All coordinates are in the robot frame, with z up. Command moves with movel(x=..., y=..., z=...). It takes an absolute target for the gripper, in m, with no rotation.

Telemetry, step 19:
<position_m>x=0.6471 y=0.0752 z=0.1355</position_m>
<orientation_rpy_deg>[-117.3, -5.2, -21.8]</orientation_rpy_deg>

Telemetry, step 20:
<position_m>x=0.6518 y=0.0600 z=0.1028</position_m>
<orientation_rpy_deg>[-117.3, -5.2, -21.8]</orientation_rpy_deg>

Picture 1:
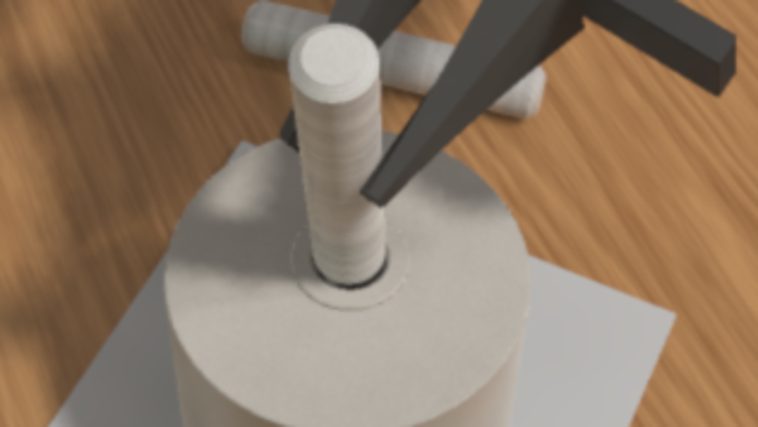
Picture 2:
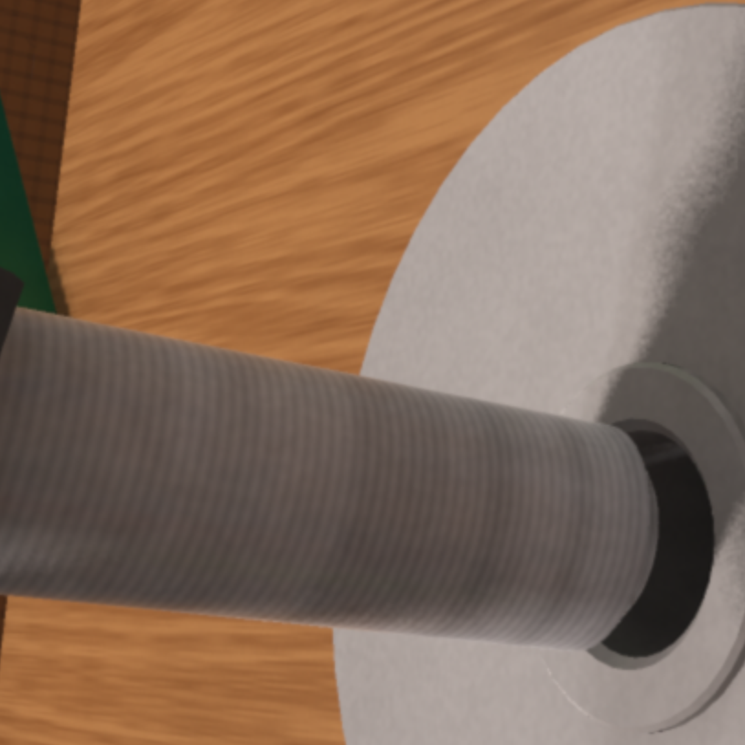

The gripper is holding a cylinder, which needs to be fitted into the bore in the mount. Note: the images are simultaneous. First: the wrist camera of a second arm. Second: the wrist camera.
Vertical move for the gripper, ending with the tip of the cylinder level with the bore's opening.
movel(x=0.6518, y=0.0600, z=0.1016)
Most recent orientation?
[-117.3, -5.2, -21.8]
